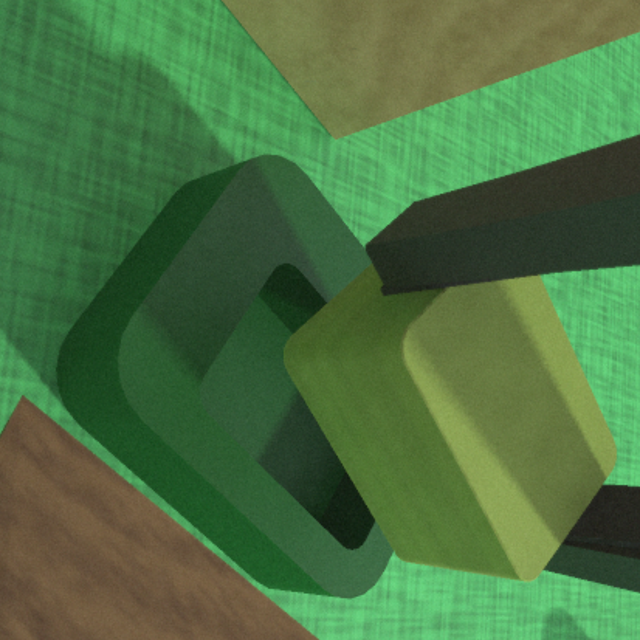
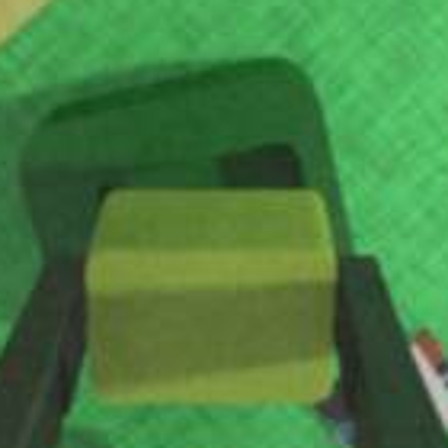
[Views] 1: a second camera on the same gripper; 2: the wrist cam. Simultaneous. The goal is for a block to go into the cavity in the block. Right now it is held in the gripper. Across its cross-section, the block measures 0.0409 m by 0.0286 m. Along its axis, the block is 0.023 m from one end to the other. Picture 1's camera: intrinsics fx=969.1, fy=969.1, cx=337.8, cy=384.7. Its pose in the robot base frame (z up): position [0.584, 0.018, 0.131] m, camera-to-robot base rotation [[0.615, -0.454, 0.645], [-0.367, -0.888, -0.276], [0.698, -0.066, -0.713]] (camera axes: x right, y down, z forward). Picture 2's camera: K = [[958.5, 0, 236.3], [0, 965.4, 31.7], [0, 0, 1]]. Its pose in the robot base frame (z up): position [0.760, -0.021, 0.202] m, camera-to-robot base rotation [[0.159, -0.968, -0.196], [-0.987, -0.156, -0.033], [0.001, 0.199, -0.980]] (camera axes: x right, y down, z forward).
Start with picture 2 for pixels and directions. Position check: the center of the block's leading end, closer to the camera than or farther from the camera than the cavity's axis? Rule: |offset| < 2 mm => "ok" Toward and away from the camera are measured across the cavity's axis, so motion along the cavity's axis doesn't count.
ok
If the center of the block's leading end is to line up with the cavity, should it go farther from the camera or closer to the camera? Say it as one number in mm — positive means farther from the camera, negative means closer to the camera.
+0.8
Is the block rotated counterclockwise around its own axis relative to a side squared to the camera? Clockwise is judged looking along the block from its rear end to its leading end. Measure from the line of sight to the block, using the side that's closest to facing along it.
Yes
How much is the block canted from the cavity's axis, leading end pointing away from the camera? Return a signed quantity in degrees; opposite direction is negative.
-4
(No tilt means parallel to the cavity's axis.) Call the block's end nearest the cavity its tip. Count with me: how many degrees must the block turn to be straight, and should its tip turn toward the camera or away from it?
4 degrees, away from the camera.
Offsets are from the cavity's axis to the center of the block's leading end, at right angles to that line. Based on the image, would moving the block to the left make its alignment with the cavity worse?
No
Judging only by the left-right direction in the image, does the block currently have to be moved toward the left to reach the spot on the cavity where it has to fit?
Yes
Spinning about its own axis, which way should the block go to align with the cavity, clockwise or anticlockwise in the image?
It should go anticlockwise.
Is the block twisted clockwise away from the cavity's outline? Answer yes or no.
Yes
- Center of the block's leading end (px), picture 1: (399, 406)
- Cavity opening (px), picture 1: (321, 409)
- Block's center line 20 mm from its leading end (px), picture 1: (503, 406)
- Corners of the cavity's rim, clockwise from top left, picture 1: (284, 252), (425, 419), (356, 559), (190, 396)
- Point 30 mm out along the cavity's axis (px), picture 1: (468, 399)
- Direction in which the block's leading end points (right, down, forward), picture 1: [-0.65, 0.02, 0.76]
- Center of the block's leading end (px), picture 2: (214, 258)
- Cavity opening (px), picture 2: (210, 229)
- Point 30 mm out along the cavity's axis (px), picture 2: (206, 298)
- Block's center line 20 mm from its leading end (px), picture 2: (211, 318)
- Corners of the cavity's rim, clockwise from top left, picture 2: (92, 184), (294, 137), (326, 272), (129, 316)
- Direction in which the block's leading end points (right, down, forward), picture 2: [0.00, -0.27, 0.96]
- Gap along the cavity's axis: 15.9 mm
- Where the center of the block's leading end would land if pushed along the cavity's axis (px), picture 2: (216, 225)
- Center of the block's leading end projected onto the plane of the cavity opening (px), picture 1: (327, 411)
